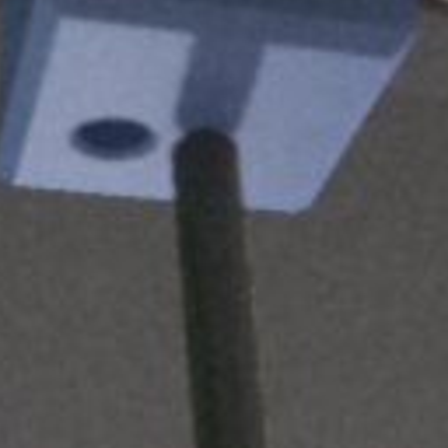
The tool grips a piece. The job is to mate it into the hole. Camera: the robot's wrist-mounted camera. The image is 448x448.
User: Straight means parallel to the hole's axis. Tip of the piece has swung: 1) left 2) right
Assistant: 1
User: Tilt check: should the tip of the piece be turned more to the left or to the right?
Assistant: right
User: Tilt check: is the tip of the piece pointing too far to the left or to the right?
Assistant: left
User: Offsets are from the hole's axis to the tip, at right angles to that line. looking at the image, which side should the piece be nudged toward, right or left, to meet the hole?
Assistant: left
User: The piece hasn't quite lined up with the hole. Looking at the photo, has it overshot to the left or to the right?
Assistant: It has overshot to the right.
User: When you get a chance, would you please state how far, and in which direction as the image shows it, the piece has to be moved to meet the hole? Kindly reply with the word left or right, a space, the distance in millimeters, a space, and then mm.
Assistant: left 7.9 mm
